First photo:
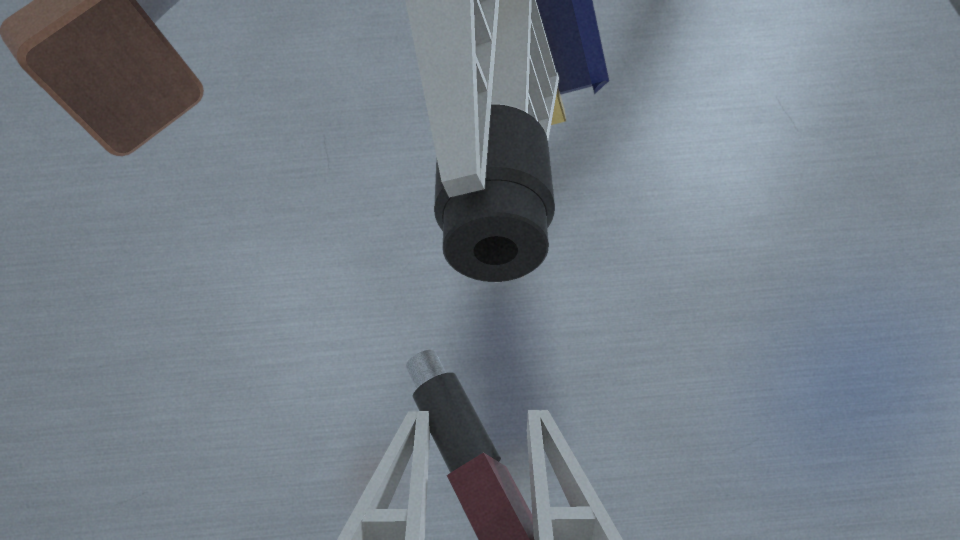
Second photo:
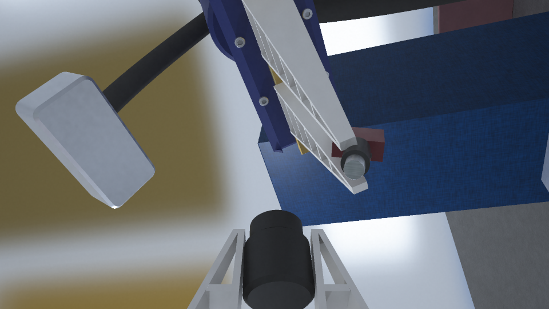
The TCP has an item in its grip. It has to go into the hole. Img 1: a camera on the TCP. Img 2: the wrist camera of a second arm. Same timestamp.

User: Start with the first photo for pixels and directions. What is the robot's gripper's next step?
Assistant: Swing the item's tail end 28° left and 7° closer to the camera, pivoting on its leading end. Shift the item 11.9 mm right and 27.5 mm closer to the camera. Then push it straight in.
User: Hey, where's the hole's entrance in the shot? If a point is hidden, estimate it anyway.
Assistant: [495, 251]
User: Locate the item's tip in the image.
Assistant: [420, 358]
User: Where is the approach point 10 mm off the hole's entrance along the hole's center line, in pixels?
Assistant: [497, 305]
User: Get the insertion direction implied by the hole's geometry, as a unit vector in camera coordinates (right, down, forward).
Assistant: [-0.01, -0.77, 0.63]
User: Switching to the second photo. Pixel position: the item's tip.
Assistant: [354, 169]
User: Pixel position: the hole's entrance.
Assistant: [276, 226]
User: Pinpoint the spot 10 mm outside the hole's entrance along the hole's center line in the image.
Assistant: [275, 202]
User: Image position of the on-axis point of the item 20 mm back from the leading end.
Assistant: [357, 151]
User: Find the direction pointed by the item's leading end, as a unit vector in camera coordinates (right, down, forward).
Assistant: [-0.23, 0.26, -0.94]
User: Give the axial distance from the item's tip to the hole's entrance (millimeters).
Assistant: 2.0
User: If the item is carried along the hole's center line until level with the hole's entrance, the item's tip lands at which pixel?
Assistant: [355, 174]
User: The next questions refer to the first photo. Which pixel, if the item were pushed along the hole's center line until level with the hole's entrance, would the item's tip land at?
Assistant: [420, 349]
